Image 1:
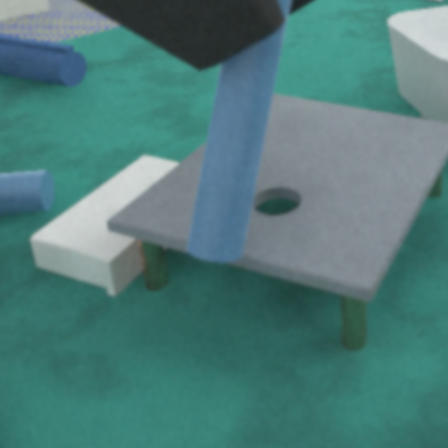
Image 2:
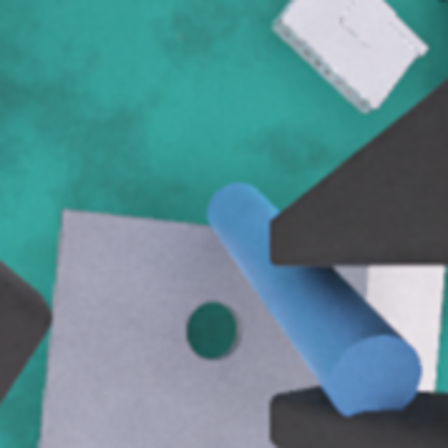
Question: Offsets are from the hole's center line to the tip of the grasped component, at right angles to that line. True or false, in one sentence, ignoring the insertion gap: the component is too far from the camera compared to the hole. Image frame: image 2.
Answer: True, it is too far from the camera.
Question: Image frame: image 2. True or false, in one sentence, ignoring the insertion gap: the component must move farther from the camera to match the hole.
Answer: False, it must not move farther from the camera.
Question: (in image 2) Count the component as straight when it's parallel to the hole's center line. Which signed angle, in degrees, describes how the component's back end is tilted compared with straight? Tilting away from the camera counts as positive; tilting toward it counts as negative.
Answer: -6°
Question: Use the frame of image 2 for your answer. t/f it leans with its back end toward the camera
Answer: true
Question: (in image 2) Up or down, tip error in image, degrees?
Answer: Up 21°
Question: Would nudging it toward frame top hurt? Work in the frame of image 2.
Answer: Yes
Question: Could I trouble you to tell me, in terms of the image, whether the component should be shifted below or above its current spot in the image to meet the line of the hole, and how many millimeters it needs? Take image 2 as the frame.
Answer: Below, 21 mm
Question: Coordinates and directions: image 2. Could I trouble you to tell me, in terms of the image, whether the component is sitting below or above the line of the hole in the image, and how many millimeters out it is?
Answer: Above, 21 mm
